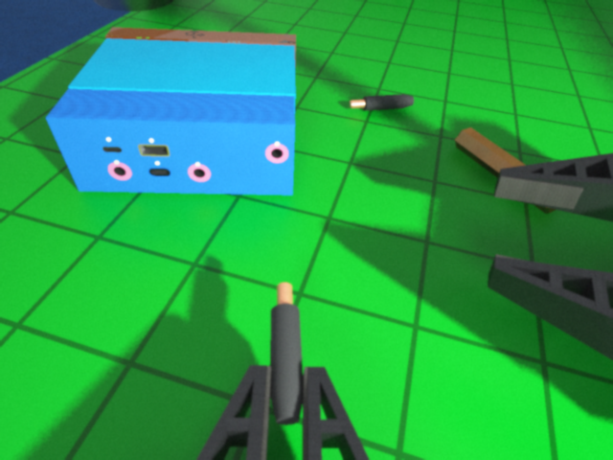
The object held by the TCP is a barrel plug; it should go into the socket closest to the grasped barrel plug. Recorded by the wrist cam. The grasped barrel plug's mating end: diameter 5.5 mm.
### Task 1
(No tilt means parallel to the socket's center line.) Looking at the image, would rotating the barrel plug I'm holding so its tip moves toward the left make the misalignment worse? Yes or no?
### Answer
Yes

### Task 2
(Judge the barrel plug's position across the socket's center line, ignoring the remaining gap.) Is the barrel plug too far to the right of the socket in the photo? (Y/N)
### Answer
Y
